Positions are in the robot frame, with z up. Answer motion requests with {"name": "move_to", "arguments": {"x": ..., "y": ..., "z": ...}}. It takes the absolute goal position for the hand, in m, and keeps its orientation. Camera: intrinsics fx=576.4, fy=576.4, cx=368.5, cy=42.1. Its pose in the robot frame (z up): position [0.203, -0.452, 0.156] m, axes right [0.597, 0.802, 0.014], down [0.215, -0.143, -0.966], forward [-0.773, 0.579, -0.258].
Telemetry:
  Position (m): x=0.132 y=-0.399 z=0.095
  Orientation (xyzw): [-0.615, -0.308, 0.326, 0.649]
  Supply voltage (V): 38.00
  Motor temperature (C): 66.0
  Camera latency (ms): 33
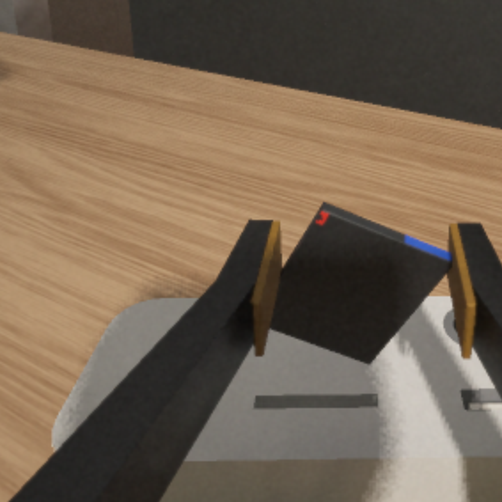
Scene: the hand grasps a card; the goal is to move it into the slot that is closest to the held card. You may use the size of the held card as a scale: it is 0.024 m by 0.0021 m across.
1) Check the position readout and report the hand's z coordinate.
0.095
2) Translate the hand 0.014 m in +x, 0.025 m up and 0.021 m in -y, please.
{"name": "move_to", "arguments": {"x": 0.146, "y": -0.420, "z": 0.120}}
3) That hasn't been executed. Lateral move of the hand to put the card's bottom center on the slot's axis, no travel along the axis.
{"name": "move_to", "arguments": {"x": 0.129, "y": -0.397, "z": 0.095}}
